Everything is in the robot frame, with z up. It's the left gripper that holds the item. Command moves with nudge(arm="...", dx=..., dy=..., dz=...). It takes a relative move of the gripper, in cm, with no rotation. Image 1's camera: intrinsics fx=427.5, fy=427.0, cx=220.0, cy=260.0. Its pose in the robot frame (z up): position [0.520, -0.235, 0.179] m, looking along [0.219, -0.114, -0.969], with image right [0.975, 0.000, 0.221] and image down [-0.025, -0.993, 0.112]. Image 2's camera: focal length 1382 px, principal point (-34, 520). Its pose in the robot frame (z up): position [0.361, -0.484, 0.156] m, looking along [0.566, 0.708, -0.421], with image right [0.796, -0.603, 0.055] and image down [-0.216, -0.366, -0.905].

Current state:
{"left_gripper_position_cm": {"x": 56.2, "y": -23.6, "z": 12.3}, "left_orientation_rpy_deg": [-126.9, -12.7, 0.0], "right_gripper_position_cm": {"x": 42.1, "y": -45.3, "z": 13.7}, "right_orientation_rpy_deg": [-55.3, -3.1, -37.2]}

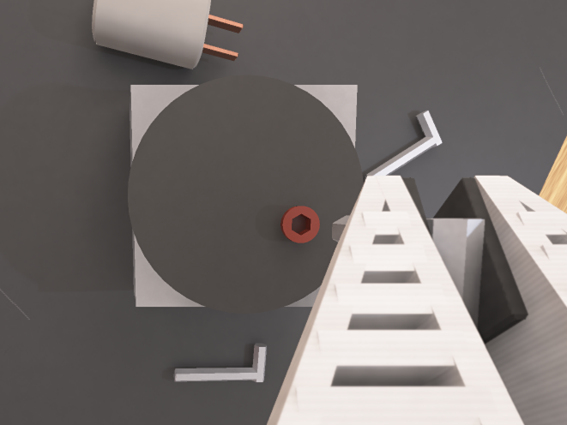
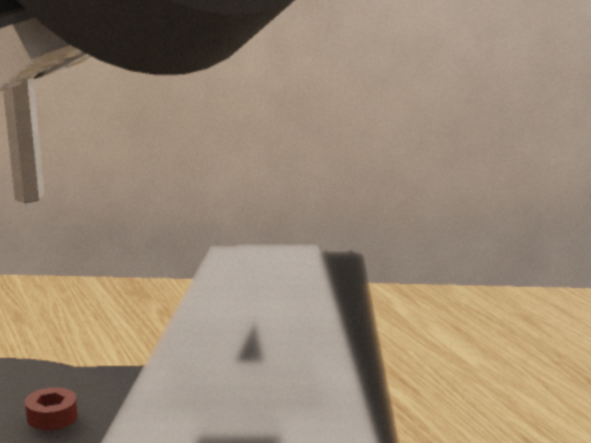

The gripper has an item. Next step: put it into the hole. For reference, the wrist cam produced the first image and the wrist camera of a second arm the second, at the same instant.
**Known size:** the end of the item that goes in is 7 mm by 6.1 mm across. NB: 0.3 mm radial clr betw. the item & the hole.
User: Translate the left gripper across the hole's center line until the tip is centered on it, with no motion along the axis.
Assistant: nudge(arm="left", dx=0.0, dy=0.0, dz=0.0)
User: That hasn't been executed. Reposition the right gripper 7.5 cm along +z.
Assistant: nudge(arm="right", dx=0.0, dy=0.0, dz=7.5)
